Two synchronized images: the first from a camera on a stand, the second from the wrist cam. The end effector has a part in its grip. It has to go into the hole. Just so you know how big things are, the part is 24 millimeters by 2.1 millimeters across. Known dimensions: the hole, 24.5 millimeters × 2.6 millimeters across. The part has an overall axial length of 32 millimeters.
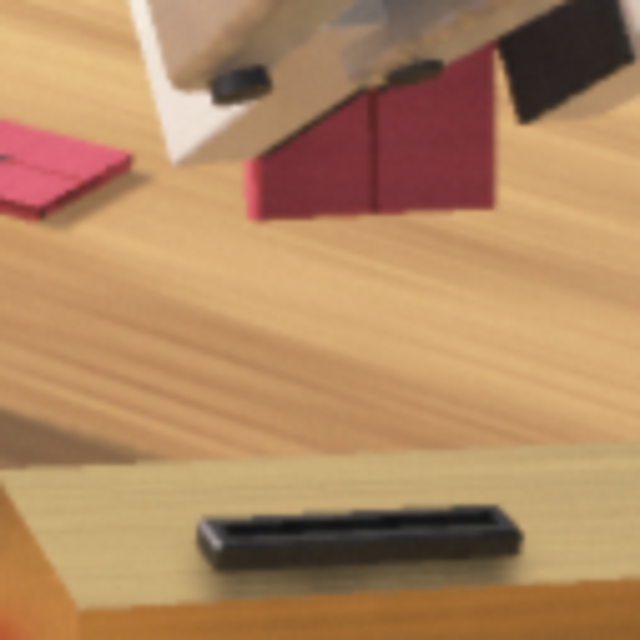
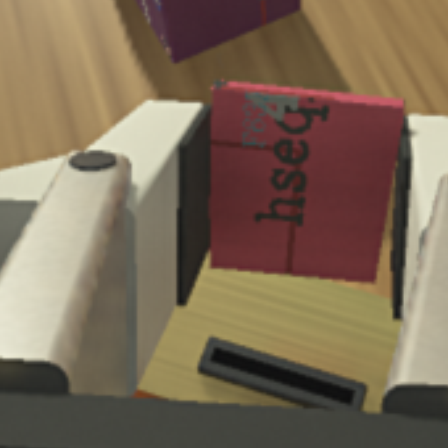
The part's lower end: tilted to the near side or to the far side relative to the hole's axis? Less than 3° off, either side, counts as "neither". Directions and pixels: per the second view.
Near side
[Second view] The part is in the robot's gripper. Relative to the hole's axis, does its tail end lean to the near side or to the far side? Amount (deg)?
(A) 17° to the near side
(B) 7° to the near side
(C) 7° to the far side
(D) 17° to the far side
D
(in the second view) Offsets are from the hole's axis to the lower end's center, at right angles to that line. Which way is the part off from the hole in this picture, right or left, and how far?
Right, 3 mm
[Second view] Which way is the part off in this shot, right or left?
It's off to the right.
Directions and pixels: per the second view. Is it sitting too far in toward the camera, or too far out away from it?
Too far out away from it
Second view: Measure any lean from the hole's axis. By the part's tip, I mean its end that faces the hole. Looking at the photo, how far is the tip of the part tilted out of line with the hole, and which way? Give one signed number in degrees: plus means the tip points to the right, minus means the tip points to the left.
-7°
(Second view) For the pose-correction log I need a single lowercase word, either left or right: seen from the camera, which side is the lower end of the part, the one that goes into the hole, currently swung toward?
left
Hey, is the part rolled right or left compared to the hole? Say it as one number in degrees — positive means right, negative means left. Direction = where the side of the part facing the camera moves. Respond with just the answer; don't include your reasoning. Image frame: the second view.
13
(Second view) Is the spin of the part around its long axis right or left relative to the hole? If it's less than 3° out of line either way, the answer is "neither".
Right
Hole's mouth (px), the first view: (362, 523)
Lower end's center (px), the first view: (373, 214)
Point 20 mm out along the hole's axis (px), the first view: (390, 308)
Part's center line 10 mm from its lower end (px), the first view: (372, 95)
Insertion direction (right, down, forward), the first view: [-0.07, 0.90, 0.42]
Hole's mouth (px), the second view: (281, 375)
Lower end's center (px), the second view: (292, 271)
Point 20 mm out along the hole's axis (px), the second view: (275, 330)
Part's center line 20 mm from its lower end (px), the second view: (302, 166)
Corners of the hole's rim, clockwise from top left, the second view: (214, 346), (355, 390), (351, 405), (208, 361)
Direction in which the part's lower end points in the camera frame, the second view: [-0.10, 0.83, 0.55]
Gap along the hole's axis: 26 mm
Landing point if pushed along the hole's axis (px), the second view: (297, 336)
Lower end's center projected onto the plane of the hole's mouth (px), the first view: (338, 489)
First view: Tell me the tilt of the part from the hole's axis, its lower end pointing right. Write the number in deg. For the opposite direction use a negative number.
8
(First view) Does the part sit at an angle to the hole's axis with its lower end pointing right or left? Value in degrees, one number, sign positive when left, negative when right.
-8
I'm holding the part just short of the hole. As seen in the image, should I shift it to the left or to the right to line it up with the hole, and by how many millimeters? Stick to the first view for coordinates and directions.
To the right, 2 mm
